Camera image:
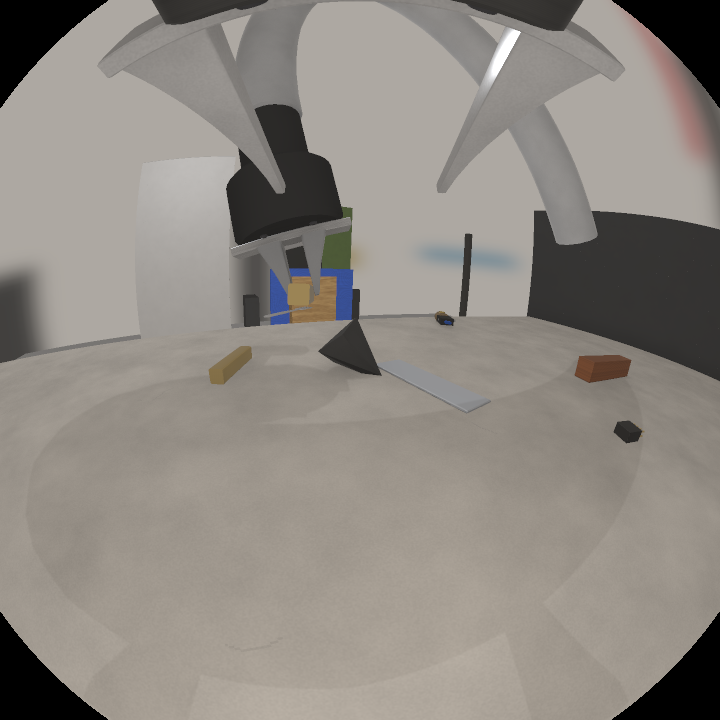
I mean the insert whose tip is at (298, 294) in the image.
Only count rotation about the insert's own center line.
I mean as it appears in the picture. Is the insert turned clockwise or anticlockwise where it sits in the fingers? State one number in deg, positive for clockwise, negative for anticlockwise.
16.5

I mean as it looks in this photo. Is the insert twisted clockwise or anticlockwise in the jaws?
Clockwise

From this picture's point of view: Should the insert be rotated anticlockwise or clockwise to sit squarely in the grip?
Anticlockwise

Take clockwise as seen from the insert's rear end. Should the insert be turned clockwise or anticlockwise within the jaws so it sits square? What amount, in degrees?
16.5 degrees clockwise
